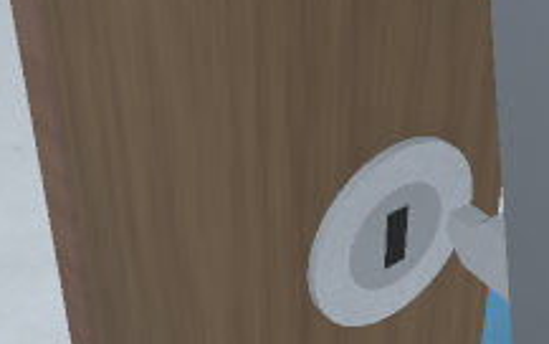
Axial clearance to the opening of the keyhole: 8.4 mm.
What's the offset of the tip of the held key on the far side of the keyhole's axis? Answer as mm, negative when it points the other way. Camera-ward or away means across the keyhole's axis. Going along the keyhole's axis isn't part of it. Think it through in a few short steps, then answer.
Tip at (457, 216), keyhole at (396, 237)
Gap along the axis ≈ 8.4 mm
Pushed straight in, it lands at (401, 176)
Its miss has a component of 30.9 px closer to the camera
Scale that way ≈ 5.38 px/mm
Offset = 30.9 / 5.38 = 5.7 mm
=> -5.7
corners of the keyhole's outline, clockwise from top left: (386, 215), (408, 203), (404, 258), (384, 269)
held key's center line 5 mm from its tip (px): (492, 243)
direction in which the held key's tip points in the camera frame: [-0.64, -0.61, 0.47]
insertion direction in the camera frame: [-0.64, -0.56, 0.53]
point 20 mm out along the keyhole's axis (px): (530, 336)
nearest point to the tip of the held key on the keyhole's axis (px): (449, 277)
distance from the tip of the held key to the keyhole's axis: 7.9 mm
